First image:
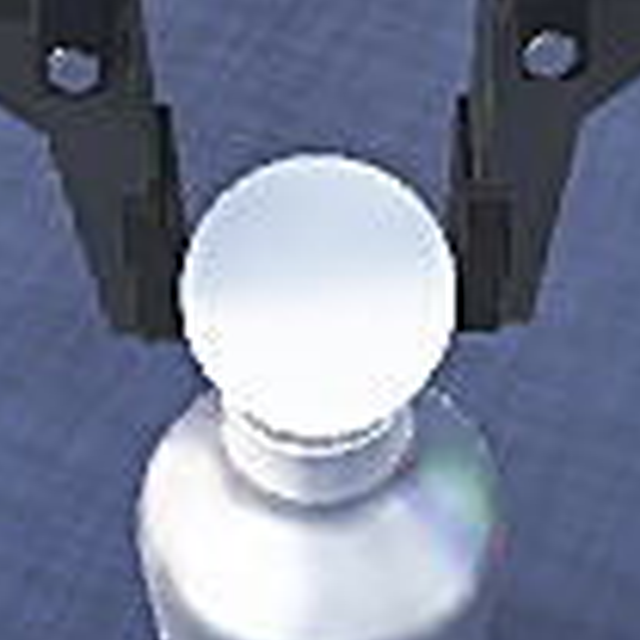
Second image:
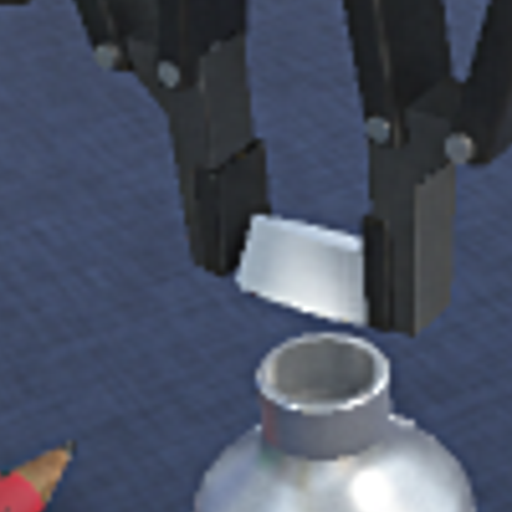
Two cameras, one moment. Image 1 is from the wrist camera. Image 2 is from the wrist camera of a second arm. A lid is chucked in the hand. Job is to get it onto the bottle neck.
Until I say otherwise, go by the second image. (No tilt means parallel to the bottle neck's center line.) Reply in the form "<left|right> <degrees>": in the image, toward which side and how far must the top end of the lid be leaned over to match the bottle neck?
left 19
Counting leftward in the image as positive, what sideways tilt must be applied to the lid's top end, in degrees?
19°
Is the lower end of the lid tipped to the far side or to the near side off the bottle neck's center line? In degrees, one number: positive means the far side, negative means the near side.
-26
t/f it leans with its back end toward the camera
false
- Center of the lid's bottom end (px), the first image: [320, 309]
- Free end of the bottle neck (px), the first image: [316, 373]
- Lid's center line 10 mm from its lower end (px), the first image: [318, 297]
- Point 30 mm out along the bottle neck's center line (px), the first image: [310, 212]
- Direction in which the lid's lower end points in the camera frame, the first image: [0.02, -0.02, 1.00]
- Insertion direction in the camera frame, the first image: [0.02, 0.51, 0.86]
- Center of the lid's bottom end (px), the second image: [317, 304]
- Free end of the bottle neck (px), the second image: [322, 369]
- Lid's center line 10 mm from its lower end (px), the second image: [331, 252]
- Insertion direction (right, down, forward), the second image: [0.08, 0.85, 0.53]
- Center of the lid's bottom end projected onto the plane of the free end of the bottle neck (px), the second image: [321, 366]
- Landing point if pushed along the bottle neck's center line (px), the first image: [322, 379]
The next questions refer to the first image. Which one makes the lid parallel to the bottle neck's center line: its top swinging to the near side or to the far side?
Far side
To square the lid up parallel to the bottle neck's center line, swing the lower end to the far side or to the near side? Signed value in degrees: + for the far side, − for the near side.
-32
